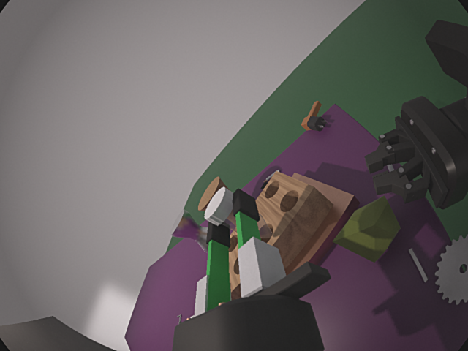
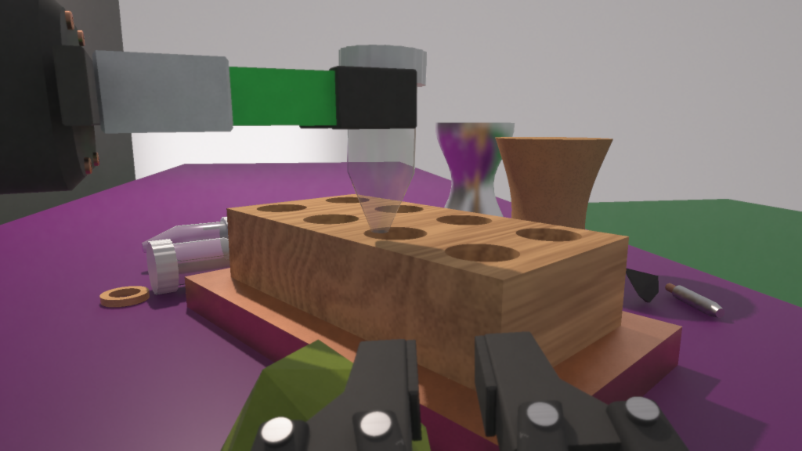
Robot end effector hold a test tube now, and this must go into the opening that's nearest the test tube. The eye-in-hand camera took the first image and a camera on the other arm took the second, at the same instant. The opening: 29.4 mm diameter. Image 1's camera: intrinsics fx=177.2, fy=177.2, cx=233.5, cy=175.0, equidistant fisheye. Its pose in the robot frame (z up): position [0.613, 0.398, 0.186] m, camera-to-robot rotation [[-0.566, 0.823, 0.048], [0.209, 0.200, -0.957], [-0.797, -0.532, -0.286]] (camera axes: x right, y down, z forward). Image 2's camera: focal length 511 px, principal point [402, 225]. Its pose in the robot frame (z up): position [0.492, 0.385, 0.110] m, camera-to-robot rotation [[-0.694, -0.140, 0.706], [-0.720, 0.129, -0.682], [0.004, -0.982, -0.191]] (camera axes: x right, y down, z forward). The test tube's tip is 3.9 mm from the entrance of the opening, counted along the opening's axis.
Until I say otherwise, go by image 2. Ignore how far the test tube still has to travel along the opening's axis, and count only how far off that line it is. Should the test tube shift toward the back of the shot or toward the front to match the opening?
Toward the back
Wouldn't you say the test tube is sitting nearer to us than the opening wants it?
Yes
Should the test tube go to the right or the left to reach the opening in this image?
The right
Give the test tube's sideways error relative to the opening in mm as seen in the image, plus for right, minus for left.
-7 mm
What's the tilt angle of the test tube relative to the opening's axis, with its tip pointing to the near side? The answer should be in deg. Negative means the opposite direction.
1
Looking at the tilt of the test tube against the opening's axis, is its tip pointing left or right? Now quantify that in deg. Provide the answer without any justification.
1° left
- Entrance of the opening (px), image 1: [264, 234]
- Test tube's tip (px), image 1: [270, 235]
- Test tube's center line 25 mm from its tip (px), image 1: [253, 225]
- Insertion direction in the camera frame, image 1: [0.80, 0.53, 0.29]
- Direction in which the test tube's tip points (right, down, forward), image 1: [0.80, 0.54, 0.26]
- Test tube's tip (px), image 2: [379, 231]
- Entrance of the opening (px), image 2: [395, 233]
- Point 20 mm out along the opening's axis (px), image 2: [395, 189]
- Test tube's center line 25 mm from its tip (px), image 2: [380, 173]
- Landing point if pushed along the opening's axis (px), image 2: [379, 240]
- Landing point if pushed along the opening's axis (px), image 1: [272, 236]
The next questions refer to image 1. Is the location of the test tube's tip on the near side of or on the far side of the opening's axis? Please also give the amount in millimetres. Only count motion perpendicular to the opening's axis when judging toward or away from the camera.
17 mm to the near side
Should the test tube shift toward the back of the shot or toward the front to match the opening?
Toward the back
